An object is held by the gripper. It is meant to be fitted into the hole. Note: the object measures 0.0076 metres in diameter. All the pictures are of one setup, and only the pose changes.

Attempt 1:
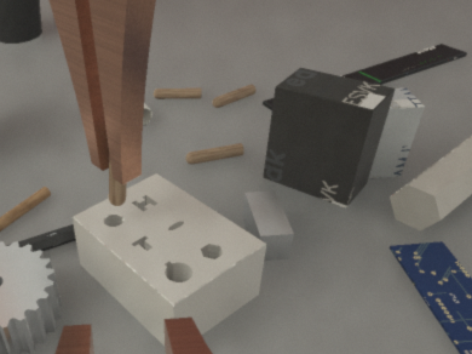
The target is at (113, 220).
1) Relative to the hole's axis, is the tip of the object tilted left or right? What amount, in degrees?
Left, 6°
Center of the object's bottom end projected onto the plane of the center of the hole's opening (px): (118, 217)
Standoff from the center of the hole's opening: 7 mm

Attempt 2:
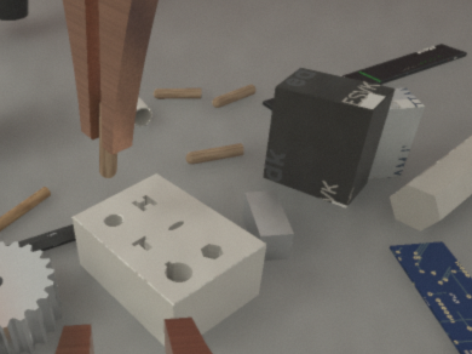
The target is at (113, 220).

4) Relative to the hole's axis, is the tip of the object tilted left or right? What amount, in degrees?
Left, 6°
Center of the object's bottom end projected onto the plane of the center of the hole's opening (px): (111, 213)
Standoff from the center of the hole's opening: 20 mm

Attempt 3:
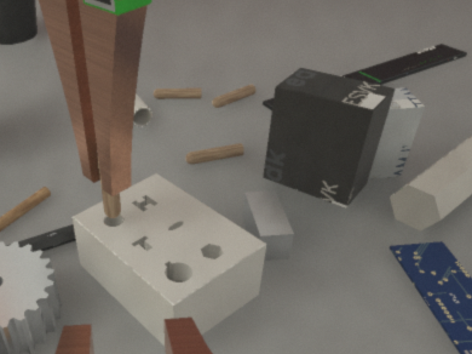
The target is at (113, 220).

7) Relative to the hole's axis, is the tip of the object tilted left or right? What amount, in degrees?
0°
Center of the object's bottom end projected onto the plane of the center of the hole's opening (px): (113, 220)
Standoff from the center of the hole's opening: 2 mm

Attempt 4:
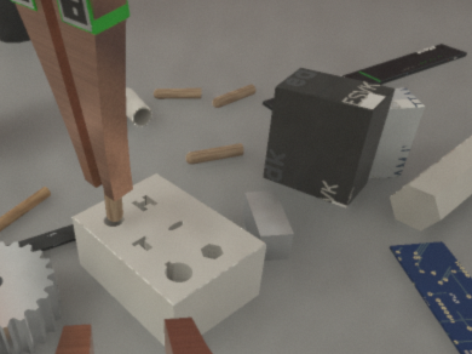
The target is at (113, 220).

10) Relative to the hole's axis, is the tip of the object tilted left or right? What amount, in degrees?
0°
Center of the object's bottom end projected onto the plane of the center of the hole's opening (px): (115, 221)
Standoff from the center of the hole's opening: 1 mm

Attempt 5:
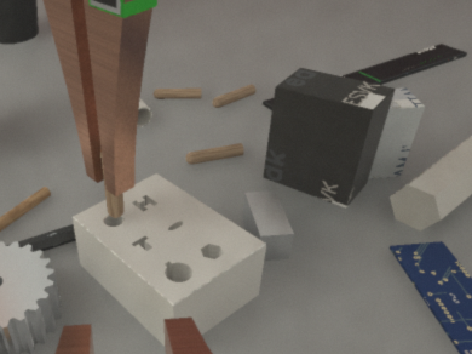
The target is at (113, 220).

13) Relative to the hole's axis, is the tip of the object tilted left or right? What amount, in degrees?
0°
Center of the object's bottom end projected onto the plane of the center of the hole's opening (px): (116, 218)
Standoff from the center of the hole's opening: 1 mm

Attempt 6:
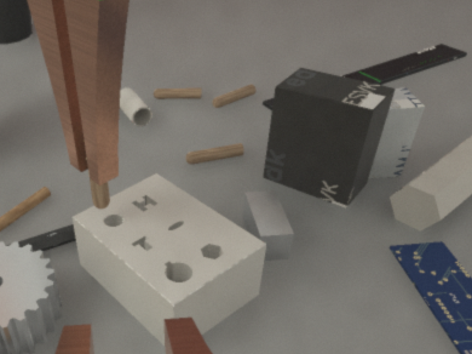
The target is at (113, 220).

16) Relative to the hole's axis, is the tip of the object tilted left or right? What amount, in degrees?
0°
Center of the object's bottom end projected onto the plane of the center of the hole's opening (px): (103, 218)
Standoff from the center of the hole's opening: 7 mm

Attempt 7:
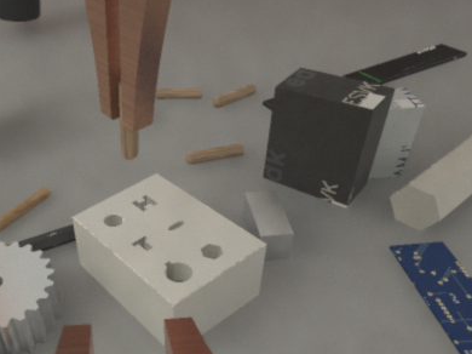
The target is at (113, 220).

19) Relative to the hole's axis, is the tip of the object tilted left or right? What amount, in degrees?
Left, 3°
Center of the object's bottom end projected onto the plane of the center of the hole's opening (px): (133, 205)
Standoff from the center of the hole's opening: 26 mm

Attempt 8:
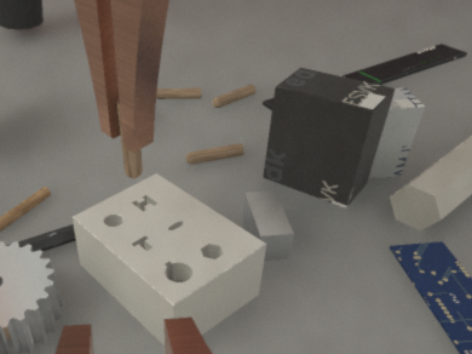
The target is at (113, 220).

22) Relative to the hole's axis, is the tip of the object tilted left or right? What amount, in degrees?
Right, 1°
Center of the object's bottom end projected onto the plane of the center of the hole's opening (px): (136, 215)
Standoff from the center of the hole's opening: 21 mm
